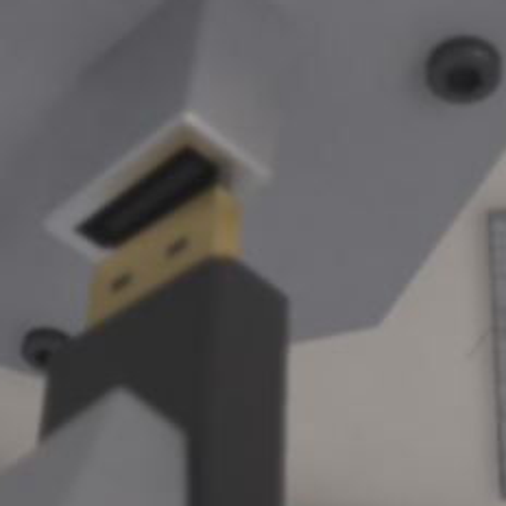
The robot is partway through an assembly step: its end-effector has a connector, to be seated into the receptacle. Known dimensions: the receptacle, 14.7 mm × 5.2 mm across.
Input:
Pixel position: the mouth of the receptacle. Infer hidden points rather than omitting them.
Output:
(152, 204)
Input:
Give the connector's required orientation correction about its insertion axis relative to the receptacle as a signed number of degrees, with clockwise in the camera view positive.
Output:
-5°
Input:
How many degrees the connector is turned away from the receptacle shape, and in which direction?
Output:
5° clockwise
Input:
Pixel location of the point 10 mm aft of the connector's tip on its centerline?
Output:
(164, 336)
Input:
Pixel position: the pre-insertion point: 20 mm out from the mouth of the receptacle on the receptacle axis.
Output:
(110, 405)
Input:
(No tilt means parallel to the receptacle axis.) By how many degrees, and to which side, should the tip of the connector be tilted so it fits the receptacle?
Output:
5° to the right
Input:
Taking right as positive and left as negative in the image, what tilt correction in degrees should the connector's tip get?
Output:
5°
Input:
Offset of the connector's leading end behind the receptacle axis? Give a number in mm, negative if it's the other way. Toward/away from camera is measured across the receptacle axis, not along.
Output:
1
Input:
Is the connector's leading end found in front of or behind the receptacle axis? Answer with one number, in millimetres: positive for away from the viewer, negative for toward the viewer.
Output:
1
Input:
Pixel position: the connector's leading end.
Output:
(172, 239)
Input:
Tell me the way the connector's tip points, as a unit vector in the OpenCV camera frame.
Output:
[0.07, -0.82, 0.57]
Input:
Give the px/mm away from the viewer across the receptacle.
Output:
8.6
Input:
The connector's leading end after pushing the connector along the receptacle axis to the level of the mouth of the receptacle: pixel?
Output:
(176, 218)
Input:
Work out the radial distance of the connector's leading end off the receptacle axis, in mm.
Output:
2
